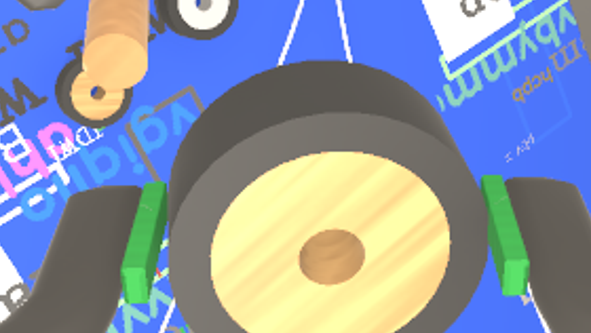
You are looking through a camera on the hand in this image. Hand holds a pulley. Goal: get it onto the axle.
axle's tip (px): (115, 62)
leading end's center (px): (315, 190)
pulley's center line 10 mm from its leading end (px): (328, 241)
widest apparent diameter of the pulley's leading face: 291 px
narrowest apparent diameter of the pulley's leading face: 246 px
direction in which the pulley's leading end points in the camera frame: [-0.15, -0.44, 0.89]
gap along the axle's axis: 2 mm
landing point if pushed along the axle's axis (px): (313, 181)
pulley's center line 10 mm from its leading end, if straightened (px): (329, 249)
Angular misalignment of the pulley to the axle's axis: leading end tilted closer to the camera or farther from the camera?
farther
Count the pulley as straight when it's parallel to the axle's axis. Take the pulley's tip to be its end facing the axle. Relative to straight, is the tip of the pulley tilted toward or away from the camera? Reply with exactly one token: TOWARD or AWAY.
AWAY
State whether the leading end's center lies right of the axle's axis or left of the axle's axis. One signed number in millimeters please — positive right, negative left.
19
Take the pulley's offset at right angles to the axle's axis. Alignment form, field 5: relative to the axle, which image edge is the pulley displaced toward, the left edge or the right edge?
Right edge
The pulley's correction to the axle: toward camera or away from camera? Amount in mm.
Toward camera, 17 mm.
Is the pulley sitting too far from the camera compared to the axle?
Yes
